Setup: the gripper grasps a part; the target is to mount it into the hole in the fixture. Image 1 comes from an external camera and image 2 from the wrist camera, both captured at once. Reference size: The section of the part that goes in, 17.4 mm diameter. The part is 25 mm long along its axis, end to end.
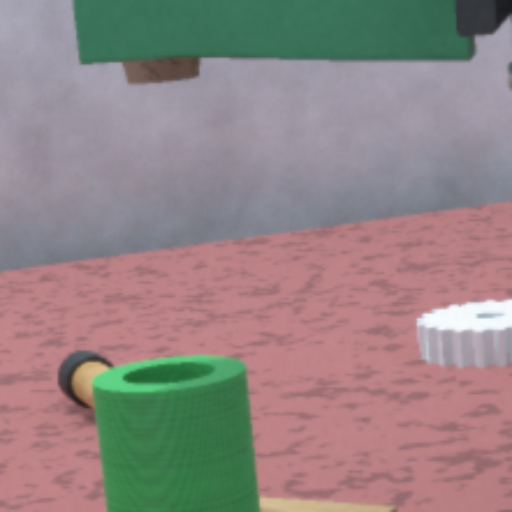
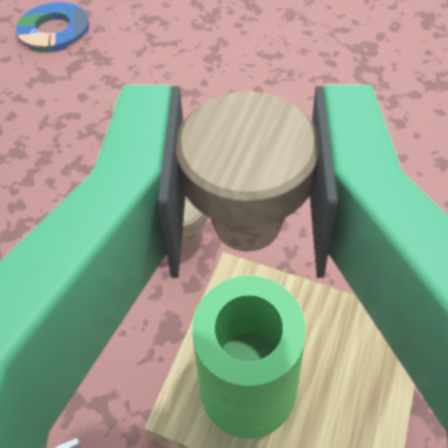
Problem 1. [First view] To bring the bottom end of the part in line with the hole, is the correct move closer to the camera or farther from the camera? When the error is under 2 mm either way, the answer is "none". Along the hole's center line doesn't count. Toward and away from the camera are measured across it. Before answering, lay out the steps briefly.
The first view: lower end at [163, 79], hole at [168, 373]
The second view: lower end at [247, 221], hole at [248, 326]
Let g be the gap along the axis, d the offset away from the first view's camera, and s the offset to the right in the first view
s ≈ 4.9 mm
In the first view it looks 55.0 mm out along the axis: 0.98 g + 0.21 d = 55.0
In the second view it looks -0.3 mm across the axis (right is positive): 0.97 d + 0.23 s = -0.3
Solving: g = 56.4 mm, d = -1.5 mm
Answer: none
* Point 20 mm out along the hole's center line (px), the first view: [157, 272]
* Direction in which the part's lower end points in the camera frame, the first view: [0.09, 0.96, 0.25]
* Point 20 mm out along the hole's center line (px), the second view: [248, 289]
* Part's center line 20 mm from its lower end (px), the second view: [247, 156]
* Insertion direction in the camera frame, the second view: [0.00, 0.71, 0.70]
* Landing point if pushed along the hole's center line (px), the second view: [247, 345]
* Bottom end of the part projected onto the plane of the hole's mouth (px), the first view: [194, 372]
